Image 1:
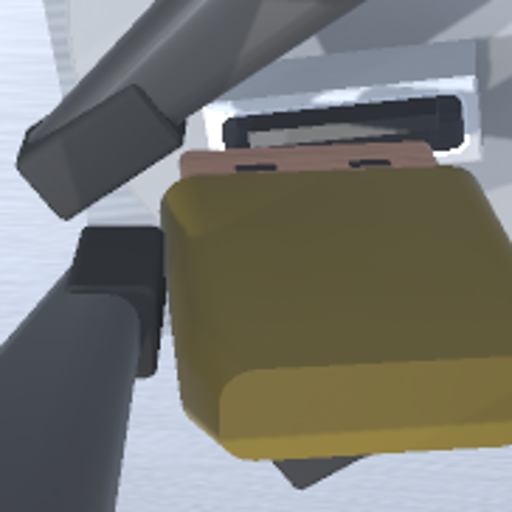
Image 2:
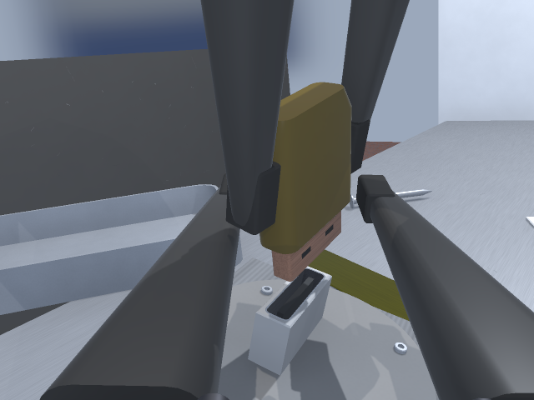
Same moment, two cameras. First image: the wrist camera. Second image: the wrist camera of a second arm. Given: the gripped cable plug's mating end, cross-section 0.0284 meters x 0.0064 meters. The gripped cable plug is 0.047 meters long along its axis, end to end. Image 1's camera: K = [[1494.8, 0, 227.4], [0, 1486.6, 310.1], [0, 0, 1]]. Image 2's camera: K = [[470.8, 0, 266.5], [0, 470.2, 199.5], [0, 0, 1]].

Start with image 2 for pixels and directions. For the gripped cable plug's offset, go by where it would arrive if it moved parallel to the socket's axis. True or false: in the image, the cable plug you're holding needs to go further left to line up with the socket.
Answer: True

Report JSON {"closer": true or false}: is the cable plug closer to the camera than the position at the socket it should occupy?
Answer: {"closer": false}

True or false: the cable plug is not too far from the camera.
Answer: False

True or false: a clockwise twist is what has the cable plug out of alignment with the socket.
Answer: True

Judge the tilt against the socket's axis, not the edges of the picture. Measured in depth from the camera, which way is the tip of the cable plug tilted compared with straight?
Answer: Away from the camera

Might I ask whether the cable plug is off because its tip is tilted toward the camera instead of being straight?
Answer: No

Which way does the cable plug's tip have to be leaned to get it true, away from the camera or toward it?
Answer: Toward

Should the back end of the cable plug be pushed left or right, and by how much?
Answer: Right, 12°

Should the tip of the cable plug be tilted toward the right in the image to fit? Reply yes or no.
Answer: no
